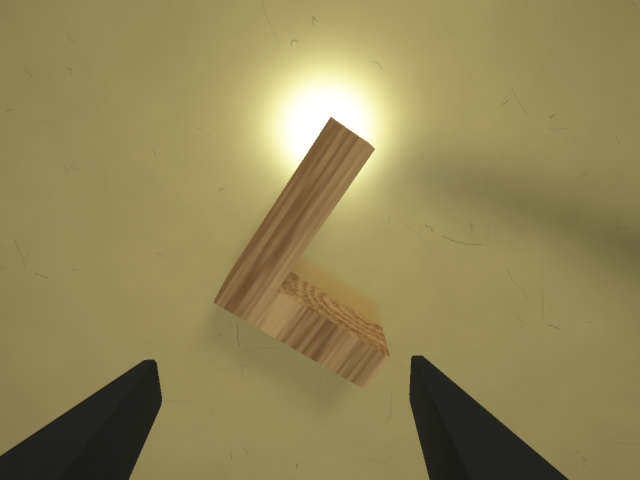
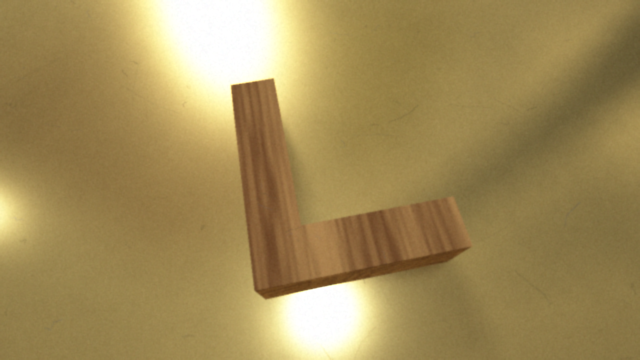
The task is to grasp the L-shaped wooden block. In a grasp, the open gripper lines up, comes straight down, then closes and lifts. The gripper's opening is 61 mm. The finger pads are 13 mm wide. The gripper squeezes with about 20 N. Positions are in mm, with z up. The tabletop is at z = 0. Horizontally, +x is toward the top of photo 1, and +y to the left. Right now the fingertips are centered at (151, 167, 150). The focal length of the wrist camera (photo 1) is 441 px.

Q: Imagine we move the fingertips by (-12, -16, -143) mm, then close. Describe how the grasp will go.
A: A finger hits the L-shaped wooden block on the way in.

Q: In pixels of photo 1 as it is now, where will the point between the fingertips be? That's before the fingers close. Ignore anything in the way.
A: (334, 241)

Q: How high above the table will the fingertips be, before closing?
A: 7 mm

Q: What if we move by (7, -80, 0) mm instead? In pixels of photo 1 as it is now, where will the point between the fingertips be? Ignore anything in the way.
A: (621, 353)

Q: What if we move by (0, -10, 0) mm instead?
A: (327, 378)

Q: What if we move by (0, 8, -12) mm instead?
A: (259, 352)

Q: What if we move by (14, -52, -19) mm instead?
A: (479, 293)
